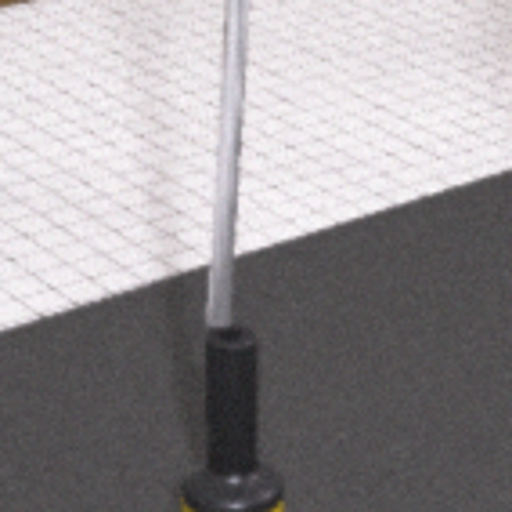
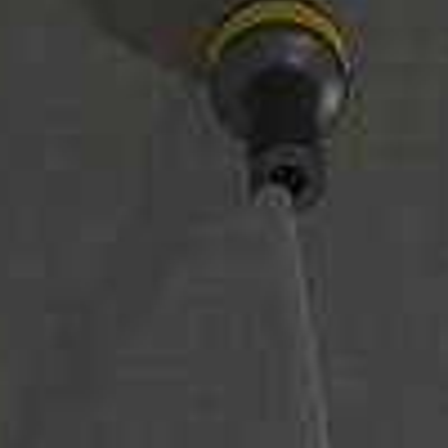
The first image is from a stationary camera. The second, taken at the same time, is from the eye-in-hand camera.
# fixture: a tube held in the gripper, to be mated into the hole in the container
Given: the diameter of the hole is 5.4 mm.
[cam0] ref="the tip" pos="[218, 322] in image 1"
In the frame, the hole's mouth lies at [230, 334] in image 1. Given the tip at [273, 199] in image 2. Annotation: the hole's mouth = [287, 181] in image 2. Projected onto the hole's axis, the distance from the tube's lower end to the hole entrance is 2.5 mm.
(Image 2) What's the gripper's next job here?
Tilt the tube's tail end 4 degrees away from the viewer, pivoting on its tip. Shift the tube 2 mm to the right and 1 mm toward the viewer. Then guide it straight in.

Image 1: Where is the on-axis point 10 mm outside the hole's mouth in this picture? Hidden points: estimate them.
[230, 291]

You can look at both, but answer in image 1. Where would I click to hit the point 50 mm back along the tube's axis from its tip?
[232, 92]

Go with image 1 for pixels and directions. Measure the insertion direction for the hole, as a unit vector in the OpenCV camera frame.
[-0.06, 0.87, 0.48]

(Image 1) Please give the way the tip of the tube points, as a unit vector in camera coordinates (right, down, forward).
[-0.13, 0.89, 0.44]

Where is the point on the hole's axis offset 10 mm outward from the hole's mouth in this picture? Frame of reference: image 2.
[289, 211]

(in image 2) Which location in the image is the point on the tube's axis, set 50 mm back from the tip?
[293, 351]

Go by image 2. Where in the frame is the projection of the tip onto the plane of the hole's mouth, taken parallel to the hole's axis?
[272, 191]

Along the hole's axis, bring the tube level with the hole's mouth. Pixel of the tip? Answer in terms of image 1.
[218, 333]

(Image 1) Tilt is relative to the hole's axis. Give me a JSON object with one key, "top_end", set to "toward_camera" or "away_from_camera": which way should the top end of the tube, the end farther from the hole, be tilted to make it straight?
{"top_end": "toward_camera"}

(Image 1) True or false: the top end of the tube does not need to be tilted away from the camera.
True

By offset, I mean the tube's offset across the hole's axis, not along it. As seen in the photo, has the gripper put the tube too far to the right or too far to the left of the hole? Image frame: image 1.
It has put it too far to the left.

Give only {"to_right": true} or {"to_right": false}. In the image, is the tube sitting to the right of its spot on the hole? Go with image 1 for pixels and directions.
{"to_right": false}
